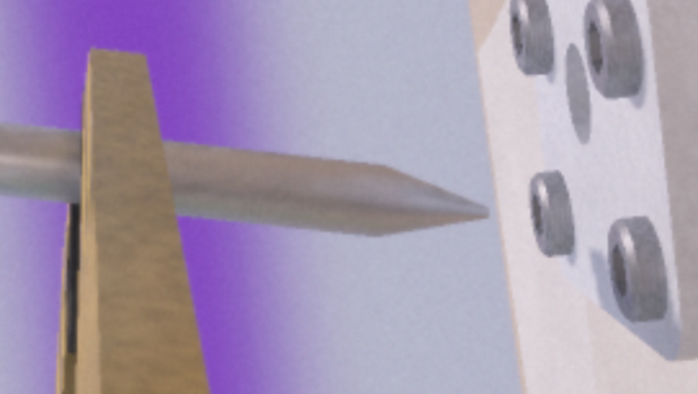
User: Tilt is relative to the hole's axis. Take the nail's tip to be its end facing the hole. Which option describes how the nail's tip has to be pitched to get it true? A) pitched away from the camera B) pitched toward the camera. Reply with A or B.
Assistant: B

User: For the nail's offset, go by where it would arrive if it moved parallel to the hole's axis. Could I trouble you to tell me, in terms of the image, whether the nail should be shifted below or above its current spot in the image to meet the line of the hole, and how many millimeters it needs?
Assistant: Above, 7.7 mm

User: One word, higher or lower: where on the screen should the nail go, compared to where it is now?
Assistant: higher

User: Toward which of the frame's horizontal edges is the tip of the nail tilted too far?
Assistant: Toward the bottom edge

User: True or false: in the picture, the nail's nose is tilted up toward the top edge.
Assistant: False

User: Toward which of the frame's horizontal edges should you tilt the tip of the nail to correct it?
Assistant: Toward the top edge

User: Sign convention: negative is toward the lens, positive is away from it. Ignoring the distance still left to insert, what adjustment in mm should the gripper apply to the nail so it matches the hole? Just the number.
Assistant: -4.9
